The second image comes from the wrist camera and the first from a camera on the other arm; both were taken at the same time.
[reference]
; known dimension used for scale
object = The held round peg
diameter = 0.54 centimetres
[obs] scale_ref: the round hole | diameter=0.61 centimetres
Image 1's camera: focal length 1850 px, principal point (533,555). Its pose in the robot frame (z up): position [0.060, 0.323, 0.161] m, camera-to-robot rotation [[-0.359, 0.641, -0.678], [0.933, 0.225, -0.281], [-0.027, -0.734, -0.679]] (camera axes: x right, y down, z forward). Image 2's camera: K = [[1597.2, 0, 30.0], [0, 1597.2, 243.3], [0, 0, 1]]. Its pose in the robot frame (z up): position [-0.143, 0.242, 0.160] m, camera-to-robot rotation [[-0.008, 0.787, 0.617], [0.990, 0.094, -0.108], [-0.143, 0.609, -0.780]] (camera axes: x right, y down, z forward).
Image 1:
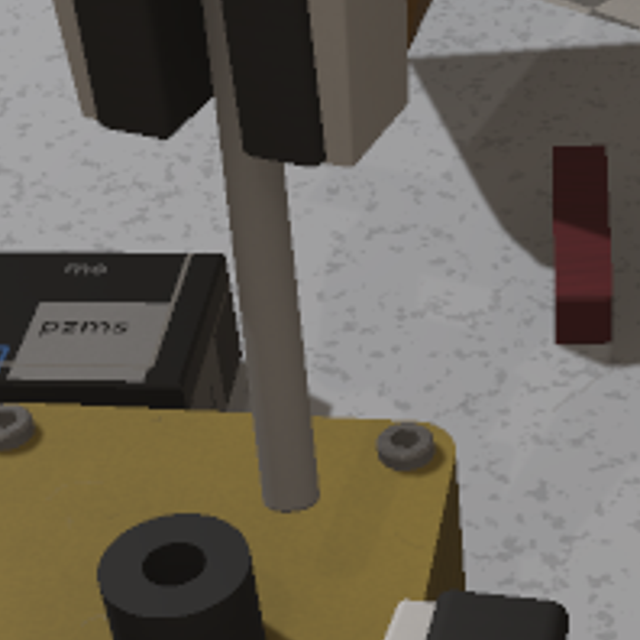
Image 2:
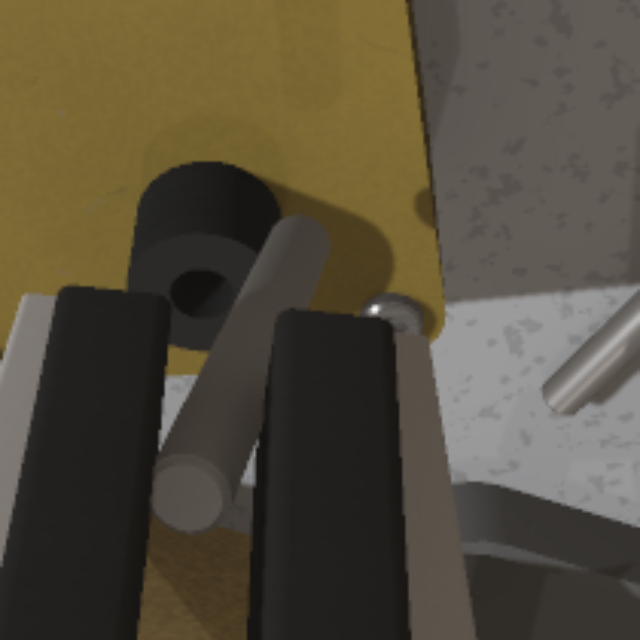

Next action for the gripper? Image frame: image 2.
Tilt the held round peg's back end 8° to the right and 19° further from the camera, pivoting on its tip. Move the held round peg 8.7 mm to the left and 8.7 mm further from the camera. Then push it straight in.
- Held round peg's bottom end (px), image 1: (292,504)
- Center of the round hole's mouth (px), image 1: (174,564)
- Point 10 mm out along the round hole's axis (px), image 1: (156,483)
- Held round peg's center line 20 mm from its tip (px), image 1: (268,299)
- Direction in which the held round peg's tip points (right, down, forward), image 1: [0.06, 0.93, 0.37]
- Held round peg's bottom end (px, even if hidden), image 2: (300,242)
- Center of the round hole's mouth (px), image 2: (201,294)
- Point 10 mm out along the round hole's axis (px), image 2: (195,364)
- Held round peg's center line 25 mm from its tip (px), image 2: (255,342)
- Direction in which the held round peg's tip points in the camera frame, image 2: [0.29, -0.30, 0.91]
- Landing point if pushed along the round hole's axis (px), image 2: (300,226)
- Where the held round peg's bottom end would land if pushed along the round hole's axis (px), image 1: (295,522)
